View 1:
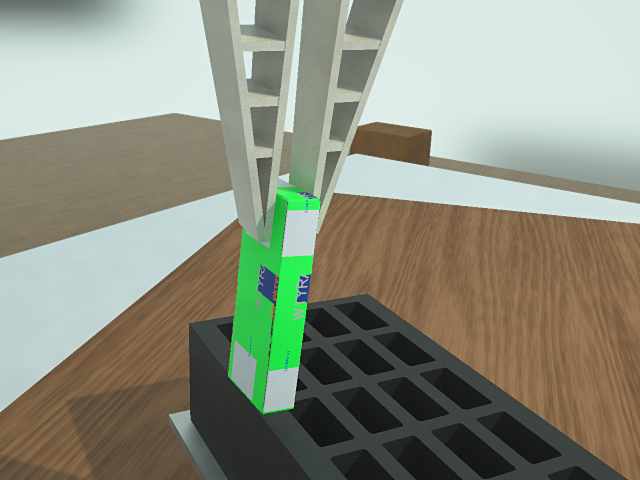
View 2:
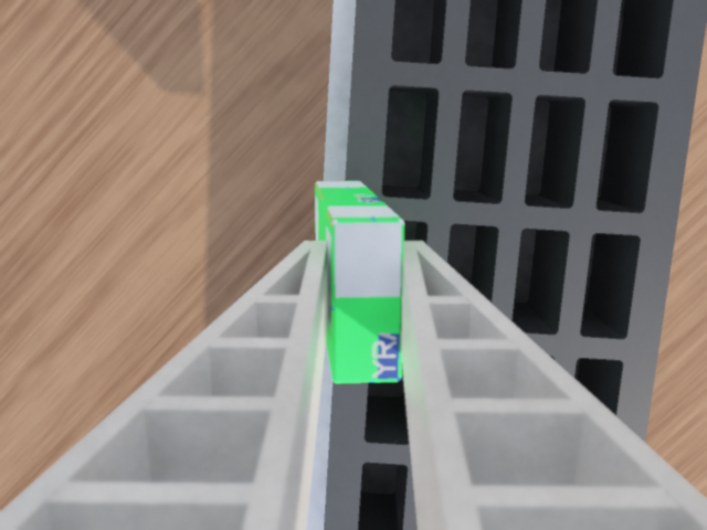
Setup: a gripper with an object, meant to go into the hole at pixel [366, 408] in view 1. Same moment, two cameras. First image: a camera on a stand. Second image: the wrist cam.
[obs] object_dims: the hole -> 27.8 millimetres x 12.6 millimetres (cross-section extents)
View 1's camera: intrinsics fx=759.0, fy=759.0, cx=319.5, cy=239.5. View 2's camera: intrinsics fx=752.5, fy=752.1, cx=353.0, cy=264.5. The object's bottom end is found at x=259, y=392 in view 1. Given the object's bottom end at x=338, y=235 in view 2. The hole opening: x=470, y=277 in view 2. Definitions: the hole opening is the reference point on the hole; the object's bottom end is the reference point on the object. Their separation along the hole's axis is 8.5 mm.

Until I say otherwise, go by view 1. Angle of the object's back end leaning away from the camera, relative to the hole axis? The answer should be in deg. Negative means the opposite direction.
+2

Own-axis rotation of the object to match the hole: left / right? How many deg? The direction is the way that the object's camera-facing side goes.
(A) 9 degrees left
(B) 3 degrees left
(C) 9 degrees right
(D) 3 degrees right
B

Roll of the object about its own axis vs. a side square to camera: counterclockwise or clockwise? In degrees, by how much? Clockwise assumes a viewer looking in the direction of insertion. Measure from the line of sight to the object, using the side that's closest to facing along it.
counterclockwise, 29 degrees

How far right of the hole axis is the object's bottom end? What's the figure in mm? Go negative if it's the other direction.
-35.4

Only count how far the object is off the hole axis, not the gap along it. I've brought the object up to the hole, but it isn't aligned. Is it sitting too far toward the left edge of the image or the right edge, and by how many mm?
The left edge, 35.4 mm

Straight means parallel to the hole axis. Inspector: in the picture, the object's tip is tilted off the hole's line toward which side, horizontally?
Left

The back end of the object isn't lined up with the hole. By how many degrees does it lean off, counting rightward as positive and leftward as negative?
+5°

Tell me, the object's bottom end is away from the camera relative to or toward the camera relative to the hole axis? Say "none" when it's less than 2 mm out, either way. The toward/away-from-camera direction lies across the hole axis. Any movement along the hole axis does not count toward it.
toward

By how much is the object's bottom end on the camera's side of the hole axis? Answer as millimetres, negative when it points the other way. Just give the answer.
+7.0
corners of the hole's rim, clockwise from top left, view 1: x=330, y=393, x=361, y=386, x=404, y=425, x=371, y=434
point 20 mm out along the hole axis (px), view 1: x=370, y=355
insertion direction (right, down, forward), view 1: [-0.04, 0.95, 0.32]
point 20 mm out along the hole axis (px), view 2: x=482, y=295
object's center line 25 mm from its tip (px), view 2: x=346, y=253
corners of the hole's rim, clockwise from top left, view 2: x=450, y=223, x=499, y=226, x=489, y=331, x=441, y=328
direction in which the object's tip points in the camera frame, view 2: [-0.09, -0.20, 0.98]
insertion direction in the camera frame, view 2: [0.01, -0.19, 0.98]
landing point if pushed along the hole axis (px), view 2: x=339, y=230
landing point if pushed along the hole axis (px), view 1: x=259, y=415
